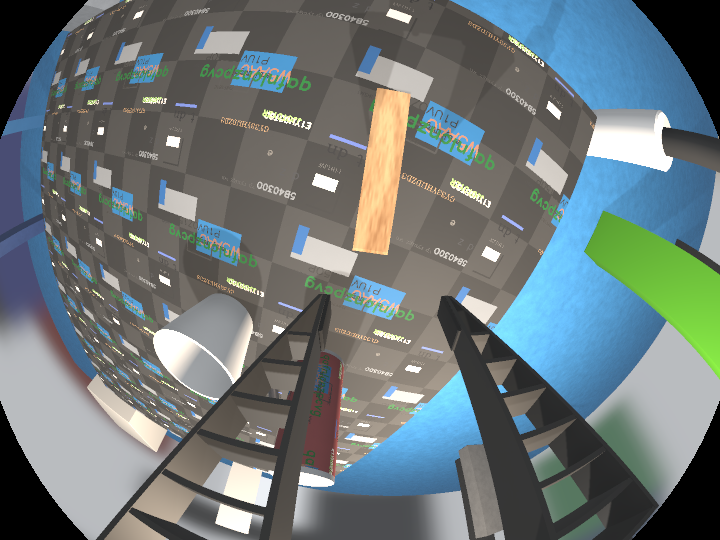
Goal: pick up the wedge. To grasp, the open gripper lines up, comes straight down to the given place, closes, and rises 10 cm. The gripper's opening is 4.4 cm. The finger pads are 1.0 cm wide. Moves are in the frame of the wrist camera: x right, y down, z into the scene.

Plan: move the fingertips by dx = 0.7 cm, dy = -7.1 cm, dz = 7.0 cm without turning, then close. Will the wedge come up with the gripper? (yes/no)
yes

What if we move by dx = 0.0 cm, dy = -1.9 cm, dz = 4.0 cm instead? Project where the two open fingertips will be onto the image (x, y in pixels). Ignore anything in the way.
(339, 259) and (416, 261)

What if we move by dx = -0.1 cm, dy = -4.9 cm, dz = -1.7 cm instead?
(323, 168) and (448, 173)
